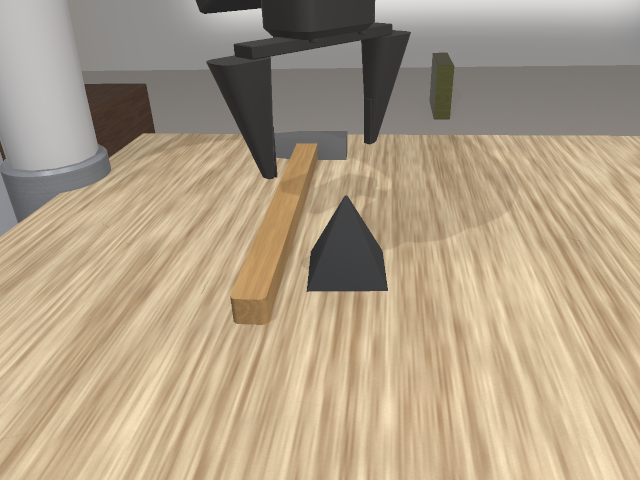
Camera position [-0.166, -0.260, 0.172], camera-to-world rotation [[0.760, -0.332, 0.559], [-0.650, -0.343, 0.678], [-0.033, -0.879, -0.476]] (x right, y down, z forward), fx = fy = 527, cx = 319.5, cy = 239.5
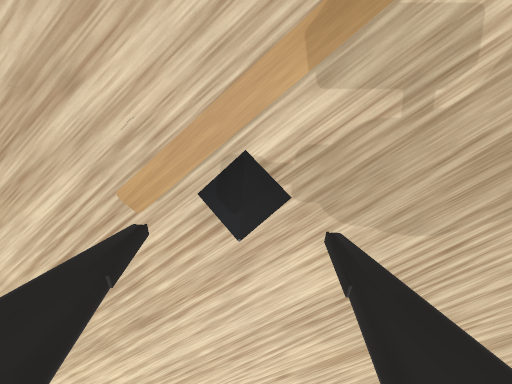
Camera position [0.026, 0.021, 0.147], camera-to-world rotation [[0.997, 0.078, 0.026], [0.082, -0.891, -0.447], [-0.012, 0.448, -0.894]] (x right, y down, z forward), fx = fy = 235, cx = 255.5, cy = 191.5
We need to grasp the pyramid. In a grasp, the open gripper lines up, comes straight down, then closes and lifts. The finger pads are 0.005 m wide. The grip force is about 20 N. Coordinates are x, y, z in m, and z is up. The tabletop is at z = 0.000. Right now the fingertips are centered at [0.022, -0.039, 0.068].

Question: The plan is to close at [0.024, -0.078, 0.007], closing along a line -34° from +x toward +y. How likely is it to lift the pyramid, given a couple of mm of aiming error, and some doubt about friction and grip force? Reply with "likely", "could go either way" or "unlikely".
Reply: could go either way
